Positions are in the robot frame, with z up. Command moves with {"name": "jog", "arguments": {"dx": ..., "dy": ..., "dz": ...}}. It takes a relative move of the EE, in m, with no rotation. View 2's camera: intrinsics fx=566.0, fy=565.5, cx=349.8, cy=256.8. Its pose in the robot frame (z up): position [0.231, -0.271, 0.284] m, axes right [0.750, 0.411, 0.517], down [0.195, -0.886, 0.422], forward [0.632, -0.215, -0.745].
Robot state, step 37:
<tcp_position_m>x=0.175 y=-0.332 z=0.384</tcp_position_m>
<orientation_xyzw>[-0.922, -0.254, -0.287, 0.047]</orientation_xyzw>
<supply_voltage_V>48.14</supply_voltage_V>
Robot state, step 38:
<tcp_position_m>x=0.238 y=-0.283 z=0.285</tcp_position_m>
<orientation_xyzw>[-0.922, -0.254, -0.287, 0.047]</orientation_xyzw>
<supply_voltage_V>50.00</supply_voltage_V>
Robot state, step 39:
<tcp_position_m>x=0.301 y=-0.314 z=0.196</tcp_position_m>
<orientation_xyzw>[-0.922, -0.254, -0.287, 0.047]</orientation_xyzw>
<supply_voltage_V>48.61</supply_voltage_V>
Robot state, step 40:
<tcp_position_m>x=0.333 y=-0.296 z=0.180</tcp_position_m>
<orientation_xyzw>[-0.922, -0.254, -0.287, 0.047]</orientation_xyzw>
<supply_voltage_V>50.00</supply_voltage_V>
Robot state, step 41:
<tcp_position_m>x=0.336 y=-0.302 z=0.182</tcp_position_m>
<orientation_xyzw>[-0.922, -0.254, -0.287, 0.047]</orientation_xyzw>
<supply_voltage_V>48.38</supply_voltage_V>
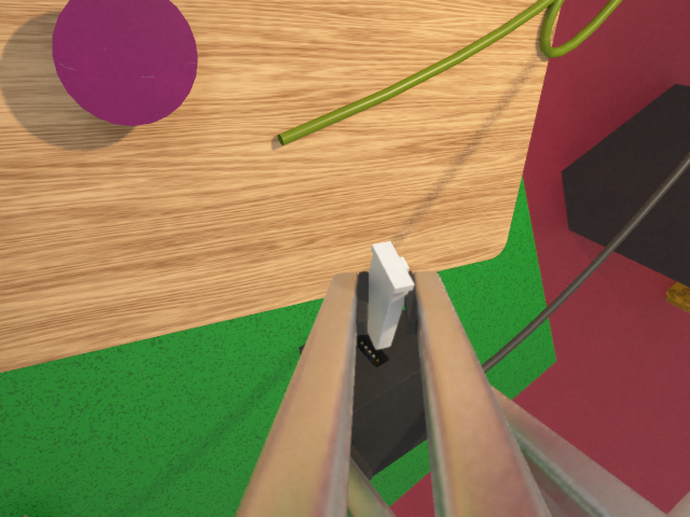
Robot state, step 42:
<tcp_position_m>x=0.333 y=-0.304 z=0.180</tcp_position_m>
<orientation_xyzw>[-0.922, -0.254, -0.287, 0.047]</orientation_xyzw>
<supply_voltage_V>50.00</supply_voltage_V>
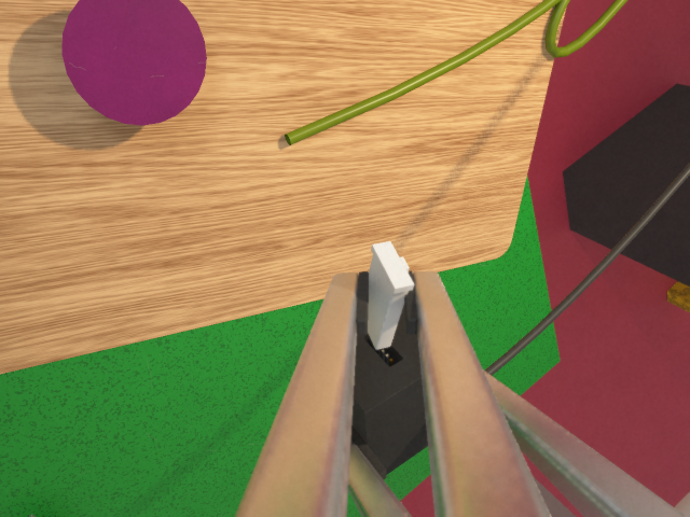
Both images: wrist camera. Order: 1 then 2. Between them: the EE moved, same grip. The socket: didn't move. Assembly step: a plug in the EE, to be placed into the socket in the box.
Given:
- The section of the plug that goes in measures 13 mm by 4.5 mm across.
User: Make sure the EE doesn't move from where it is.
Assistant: {"name": "jog", "arguments": {"dx": 0.000, "dy": 0.000, "dz": 0.000}}
